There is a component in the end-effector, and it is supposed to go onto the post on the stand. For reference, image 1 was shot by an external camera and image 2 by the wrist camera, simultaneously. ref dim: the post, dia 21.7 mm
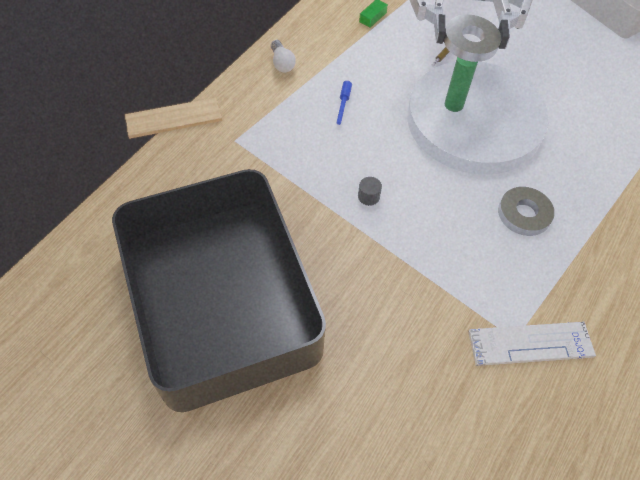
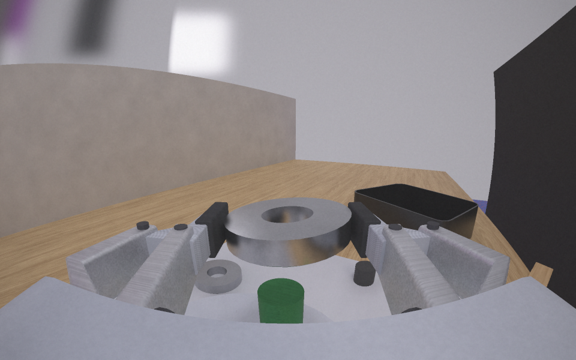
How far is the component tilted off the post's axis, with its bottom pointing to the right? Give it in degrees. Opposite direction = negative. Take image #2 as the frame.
4
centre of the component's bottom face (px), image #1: (470, 41)
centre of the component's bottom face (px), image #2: (288, 235)
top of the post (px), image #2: (280, 291)
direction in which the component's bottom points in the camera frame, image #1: [-0.09, 0.50, 0.86]
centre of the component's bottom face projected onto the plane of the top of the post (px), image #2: (288, 283)
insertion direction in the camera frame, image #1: [-0.03, 0.53, 0.85]
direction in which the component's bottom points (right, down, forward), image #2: [0.07, 0.98, 0.18]
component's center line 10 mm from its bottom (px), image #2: (287, 214)
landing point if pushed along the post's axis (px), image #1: (464, 62)

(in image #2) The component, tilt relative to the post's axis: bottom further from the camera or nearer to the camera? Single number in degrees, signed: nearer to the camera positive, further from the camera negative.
1
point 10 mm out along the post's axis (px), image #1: (469, 51)
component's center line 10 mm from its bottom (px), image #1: (473, 33)

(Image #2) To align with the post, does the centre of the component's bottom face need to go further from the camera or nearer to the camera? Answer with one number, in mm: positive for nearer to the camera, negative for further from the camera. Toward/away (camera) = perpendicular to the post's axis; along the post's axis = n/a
5.7

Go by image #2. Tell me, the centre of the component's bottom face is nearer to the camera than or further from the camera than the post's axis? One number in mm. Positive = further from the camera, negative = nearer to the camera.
5.7
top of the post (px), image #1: (467, 59)

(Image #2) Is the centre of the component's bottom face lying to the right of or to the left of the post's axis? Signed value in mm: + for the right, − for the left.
3.7
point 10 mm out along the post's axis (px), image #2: (280, 273)

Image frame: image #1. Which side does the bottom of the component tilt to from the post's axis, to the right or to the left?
left

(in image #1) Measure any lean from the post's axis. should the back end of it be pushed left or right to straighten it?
left
